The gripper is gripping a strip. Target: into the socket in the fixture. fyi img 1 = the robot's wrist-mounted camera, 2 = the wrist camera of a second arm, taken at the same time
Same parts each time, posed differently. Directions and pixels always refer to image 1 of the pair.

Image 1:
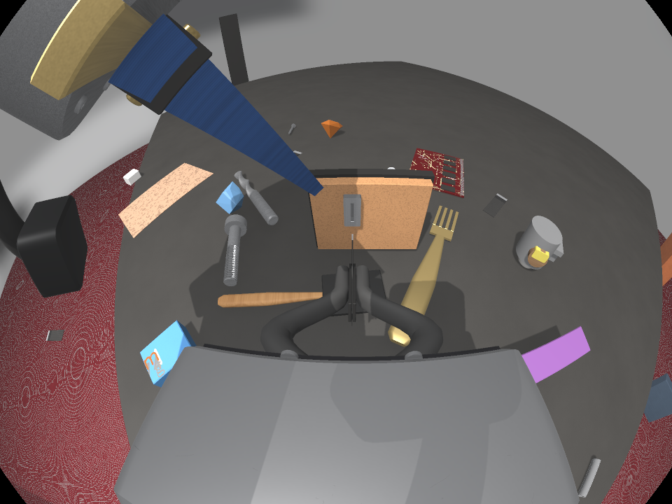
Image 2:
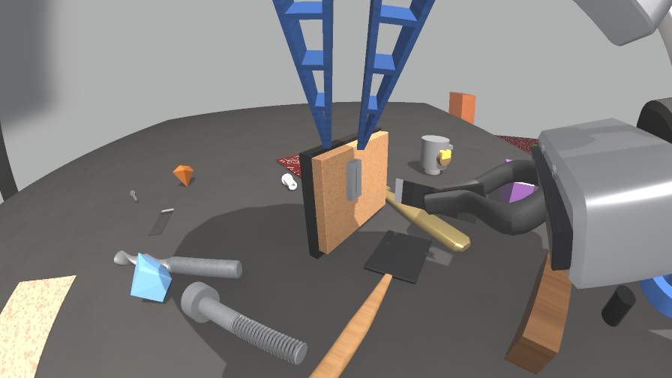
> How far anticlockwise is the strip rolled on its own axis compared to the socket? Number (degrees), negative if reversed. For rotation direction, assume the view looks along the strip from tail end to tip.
0
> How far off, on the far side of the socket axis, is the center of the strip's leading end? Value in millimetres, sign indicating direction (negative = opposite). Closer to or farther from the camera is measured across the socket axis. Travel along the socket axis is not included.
0.0

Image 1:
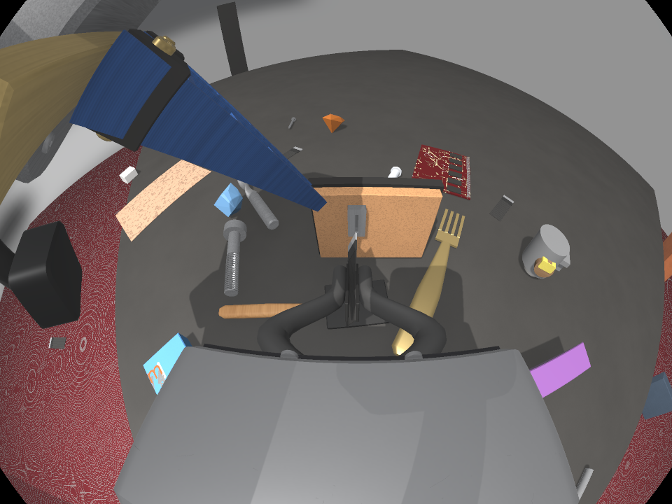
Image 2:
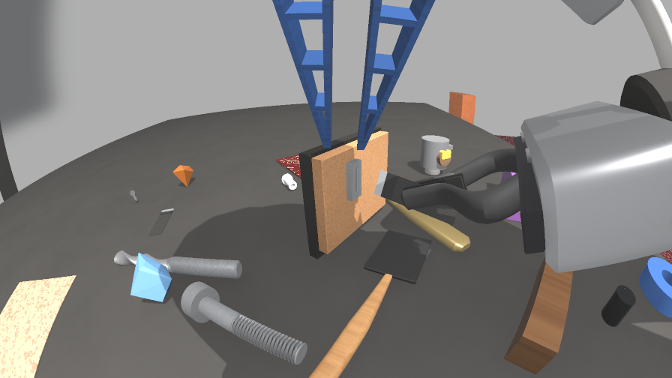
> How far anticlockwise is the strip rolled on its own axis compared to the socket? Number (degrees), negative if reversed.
-17
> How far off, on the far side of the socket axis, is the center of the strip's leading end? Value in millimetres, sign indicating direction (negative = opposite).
-3.5

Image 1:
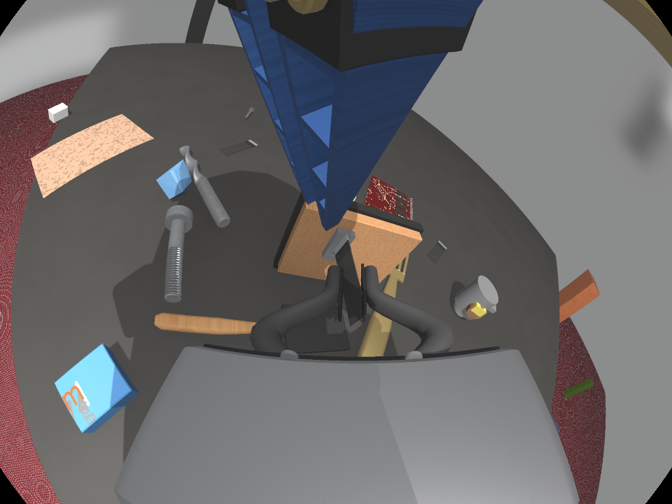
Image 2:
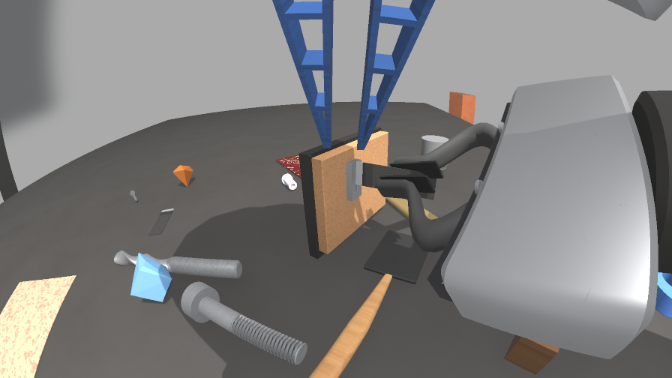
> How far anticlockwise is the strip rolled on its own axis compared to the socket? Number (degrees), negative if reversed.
-5
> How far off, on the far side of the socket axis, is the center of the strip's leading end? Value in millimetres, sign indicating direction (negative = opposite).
-4.9

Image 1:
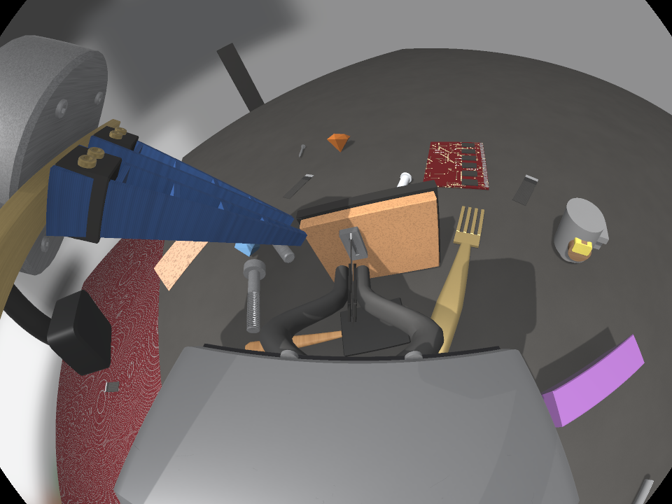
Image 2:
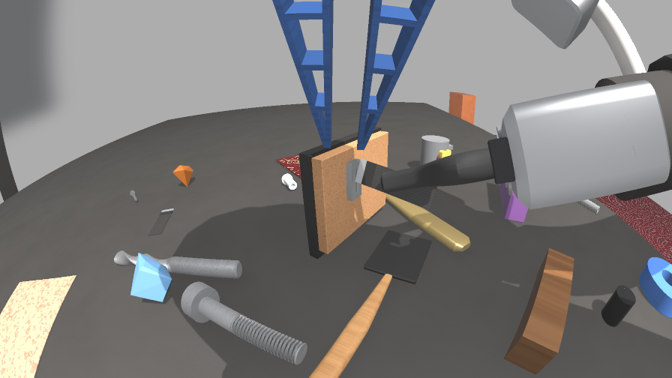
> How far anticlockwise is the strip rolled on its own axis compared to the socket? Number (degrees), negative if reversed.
-16
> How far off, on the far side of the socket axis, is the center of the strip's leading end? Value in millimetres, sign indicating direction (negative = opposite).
-6.1

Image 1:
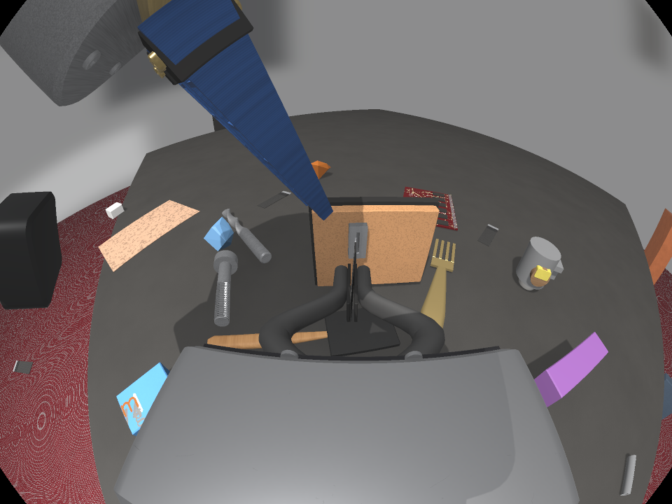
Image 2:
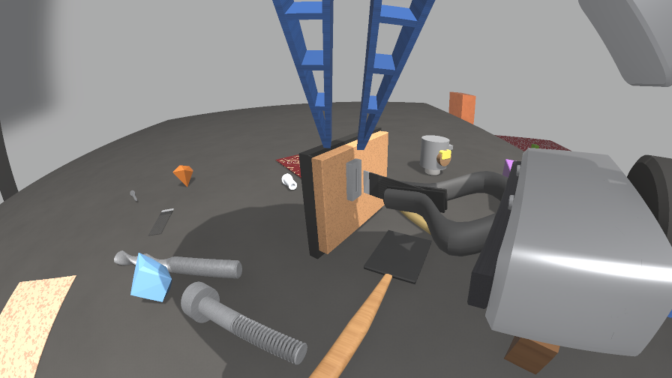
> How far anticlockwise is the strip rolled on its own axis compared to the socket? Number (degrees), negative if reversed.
2
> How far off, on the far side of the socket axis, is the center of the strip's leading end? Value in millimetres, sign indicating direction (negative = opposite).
-1.7
